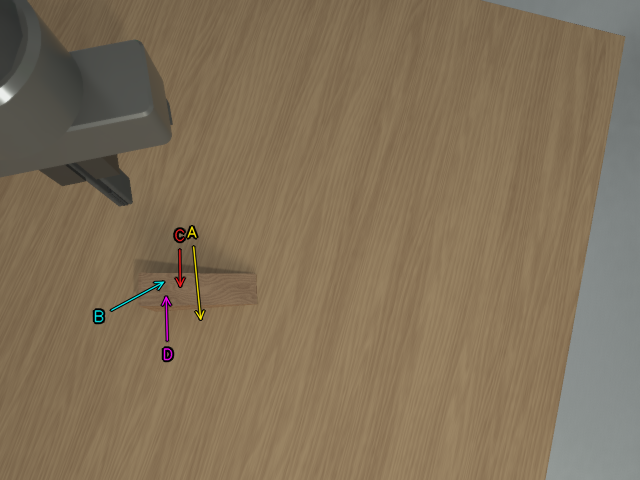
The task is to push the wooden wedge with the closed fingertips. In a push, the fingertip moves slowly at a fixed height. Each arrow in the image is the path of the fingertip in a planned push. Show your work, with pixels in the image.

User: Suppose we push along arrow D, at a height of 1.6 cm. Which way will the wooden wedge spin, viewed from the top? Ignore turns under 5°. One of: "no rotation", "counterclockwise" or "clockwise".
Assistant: Center of mass: (187, 291)
Path: (167, 340) to (166, 297)
Looking along the push, its line passes 1.9 cm left of the center of mass.
Pushing on the left turns it clockwise.
Answer: clockwise
